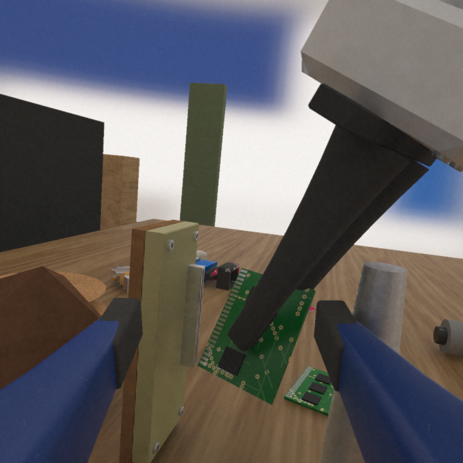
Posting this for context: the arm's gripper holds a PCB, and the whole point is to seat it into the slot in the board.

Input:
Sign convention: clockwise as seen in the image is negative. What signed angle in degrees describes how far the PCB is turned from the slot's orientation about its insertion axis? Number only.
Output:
-32

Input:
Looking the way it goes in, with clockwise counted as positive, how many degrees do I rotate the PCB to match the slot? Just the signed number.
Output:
-32

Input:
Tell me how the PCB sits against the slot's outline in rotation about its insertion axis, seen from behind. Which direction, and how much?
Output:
Clockwise, 32 degrees

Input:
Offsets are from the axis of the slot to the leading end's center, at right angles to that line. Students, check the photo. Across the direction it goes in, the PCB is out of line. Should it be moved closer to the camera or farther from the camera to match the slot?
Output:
Farther

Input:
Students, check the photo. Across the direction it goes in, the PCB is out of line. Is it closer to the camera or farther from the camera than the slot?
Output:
Closer

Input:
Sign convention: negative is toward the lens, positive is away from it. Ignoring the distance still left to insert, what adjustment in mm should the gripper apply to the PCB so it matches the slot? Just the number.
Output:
9.2

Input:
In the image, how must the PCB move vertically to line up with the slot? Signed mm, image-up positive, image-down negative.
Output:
-2.9 mm

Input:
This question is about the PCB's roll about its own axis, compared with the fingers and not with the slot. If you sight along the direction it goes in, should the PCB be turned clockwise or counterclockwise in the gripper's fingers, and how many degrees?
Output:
Counterclockwise, 32 degrees

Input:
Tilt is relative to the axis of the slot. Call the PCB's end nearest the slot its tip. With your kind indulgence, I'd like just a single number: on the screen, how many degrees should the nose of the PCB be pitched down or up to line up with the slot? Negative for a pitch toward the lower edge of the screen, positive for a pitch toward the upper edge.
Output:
-9°

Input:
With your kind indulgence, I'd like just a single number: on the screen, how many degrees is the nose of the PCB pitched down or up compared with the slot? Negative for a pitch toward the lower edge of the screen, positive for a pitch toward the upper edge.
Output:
+9°

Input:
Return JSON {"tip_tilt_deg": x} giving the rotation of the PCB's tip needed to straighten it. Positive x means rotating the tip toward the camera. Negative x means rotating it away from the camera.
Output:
{"tip_tilt_deg": 19}

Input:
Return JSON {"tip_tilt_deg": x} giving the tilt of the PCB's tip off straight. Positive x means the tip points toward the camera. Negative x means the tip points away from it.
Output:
{"tip_tilt_deg": -19}
